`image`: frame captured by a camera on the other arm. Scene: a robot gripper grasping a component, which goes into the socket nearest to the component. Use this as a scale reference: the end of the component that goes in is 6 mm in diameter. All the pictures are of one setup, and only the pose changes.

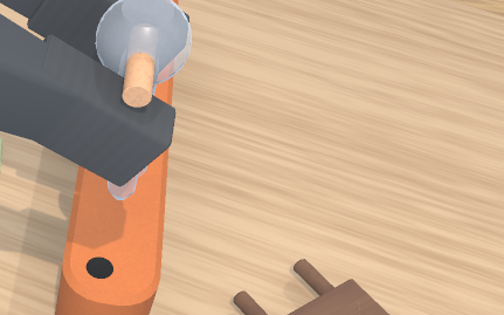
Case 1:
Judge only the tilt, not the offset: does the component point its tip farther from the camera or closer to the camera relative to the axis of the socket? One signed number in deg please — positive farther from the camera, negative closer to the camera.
7.1
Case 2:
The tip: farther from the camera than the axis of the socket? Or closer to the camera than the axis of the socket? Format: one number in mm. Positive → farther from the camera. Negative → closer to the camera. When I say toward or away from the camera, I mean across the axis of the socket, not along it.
2.2
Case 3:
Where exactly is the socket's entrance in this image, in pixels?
(99, 267)
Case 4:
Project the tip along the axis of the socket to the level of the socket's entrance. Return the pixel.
(105, 261)

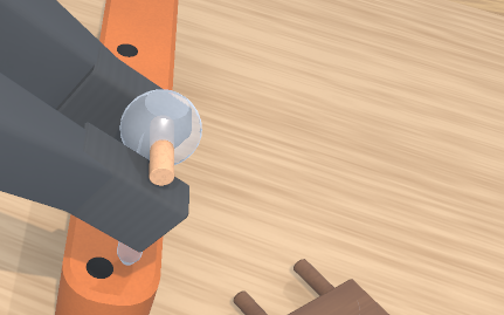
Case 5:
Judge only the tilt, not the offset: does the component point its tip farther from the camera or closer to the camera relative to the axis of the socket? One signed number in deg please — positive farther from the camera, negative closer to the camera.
1.2
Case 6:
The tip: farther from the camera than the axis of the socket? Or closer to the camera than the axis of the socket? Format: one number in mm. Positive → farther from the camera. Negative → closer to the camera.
4.2
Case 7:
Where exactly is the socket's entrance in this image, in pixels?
(99, 267)
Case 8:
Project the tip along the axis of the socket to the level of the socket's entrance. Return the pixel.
(127, 260)
